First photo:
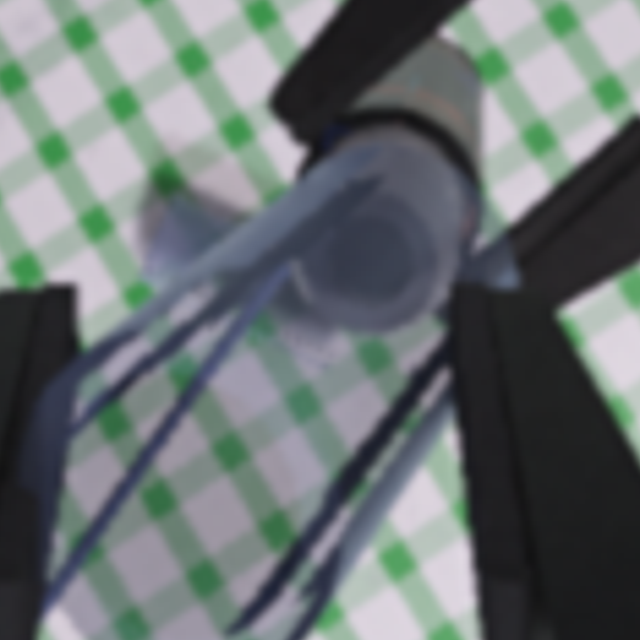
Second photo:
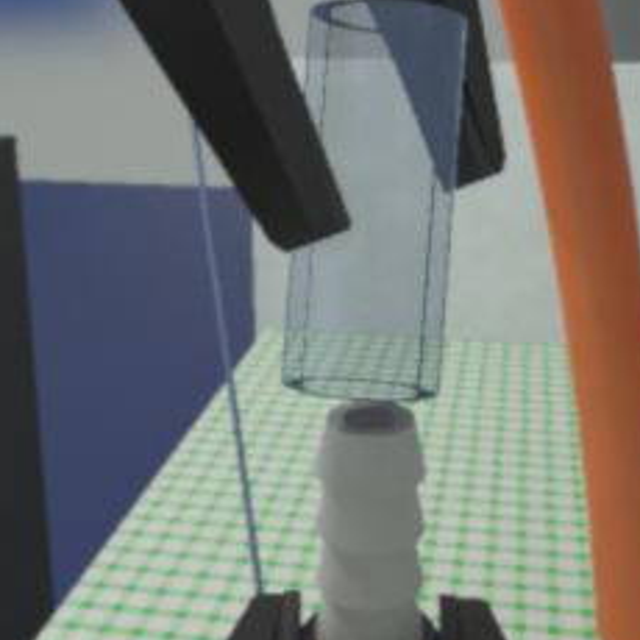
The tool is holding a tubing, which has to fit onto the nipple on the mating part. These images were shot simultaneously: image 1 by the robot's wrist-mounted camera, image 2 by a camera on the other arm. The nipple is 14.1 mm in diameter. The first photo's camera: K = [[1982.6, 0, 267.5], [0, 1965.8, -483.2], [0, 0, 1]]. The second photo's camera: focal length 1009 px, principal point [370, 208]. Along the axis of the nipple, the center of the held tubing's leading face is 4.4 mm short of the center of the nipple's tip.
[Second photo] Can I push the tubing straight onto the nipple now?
Not yet. Swing the tubing's tail end 4° left and 14° to the near side, pivoting on its leading end. Shift the tubing 1.4 mm right and 1.7 mm to the far side. Then push it straight on.
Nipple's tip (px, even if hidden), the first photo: [368, 261]
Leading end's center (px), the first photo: [393, 270]
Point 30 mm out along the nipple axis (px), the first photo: [342, 345]
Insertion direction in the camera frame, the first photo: [0.11, 0.19, 0.98]
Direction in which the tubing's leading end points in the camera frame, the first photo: [0.33, 0.07, 0.94]
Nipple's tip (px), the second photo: [370, 417]
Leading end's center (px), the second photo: [360, 388]
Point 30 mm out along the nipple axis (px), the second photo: [372, 179]
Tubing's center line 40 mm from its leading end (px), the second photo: [384, 62]
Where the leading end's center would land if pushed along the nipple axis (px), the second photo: [359, 422]
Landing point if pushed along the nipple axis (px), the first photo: [396, 260]
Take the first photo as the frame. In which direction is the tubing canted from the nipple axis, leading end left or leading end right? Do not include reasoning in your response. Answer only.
Right
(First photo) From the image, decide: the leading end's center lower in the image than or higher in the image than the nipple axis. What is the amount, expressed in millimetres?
Higher, 0.1 mm
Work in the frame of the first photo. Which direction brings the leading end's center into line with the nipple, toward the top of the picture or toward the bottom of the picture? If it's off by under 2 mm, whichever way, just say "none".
none
